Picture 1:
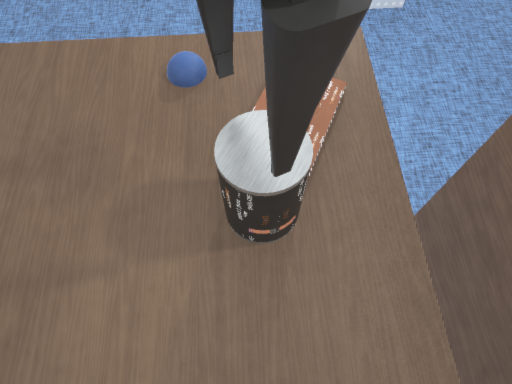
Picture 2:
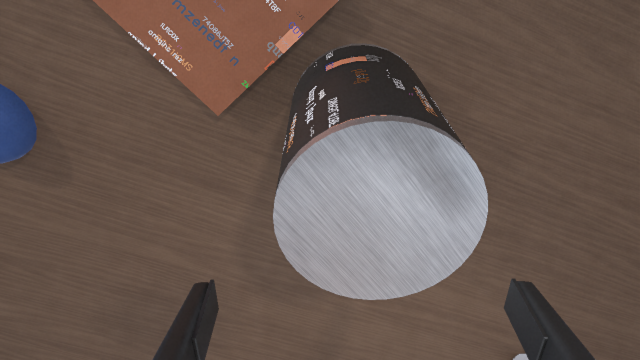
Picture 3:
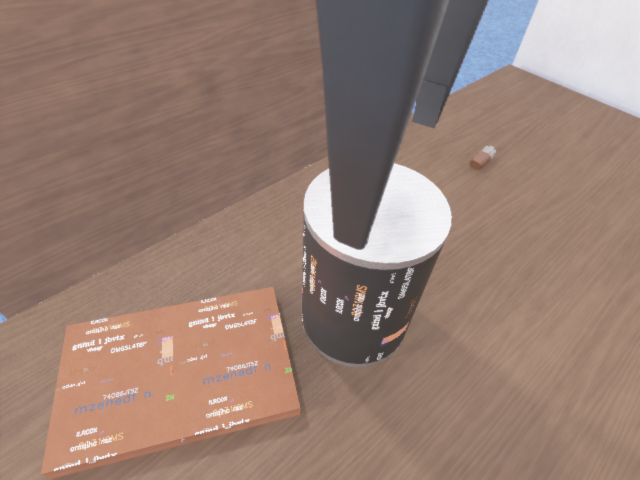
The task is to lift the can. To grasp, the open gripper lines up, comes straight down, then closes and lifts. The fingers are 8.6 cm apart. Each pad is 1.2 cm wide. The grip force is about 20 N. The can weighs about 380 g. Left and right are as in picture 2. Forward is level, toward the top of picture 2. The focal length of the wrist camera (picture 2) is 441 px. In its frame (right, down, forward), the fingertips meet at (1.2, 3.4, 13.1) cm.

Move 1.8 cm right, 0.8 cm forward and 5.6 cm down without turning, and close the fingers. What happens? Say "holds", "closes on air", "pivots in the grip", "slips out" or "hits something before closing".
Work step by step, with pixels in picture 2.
Open fingertips: (287, 180) and (504, 179)
Their height above the table: 8.3 cm
Way in: a finger hits the can at (281, 203).
Answer: hits something before closing

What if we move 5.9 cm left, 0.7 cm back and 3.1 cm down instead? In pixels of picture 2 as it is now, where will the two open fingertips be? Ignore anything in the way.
(74, 247) and (309, 246)

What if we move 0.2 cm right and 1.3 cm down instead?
(230, 265) and (497, 264)

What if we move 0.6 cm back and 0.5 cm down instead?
(221, 298) and (497, 297)

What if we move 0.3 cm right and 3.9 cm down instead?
(246, 219) and (476, 218)

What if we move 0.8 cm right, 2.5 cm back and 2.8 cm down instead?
(260, 291) and (487, 290)

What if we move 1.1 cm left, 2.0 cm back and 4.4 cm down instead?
(216, 253) and (429, 252)

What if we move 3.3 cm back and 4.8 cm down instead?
(248, 272) and (449, 271)
